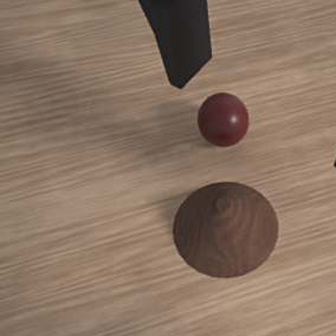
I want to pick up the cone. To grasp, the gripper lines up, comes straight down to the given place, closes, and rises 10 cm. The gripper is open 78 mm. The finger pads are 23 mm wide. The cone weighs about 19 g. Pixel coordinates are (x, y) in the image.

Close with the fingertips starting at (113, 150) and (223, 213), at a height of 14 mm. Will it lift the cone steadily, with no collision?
No
